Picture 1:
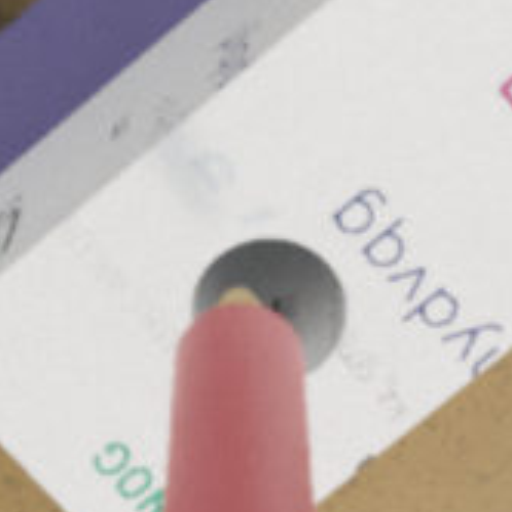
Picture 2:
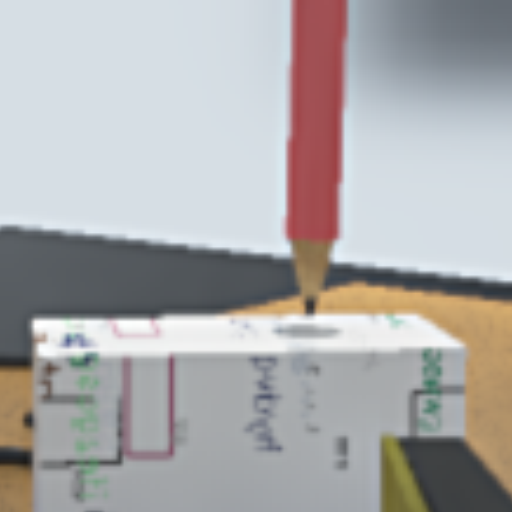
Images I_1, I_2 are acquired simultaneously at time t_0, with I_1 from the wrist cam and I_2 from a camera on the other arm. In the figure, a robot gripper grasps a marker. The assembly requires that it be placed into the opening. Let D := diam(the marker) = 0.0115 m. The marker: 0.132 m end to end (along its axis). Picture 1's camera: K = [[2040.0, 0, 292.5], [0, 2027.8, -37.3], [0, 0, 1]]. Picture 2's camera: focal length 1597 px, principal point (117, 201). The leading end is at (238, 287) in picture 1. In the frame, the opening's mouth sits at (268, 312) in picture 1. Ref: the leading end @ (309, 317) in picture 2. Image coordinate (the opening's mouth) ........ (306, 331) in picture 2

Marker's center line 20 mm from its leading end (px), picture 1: (238, 380)
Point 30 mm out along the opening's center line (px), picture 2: (308, 192)
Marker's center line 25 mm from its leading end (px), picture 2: (313, 199)
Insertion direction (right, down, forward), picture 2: [0.00, 0.99, 0.11]
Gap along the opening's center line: 3.8 mm
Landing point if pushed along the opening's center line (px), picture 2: (309, 335)
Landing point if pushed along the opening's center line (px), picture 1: (238, 273)
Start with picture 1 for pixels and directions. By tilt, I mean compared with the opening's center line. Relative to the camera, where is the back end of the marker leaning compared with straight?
Away from the camera
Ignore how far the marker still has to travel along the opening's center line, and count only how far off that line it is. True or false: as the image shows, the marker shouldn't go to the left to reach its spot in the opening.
True
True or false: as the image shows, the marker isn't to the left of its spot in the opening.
False
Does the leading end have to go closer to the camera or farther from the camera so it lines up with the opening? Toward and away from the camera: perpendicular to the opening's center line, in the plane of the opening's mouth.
Farther
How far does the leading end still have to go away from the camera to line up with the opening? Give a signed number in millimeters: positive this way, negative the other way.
4.0
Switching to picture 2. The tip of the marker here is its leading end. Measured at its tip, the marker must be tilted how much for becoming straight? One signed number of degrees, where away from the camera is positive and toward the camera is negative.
+3°
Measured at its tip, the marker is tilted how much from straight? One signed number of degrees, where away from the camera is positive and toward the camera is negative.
-3°
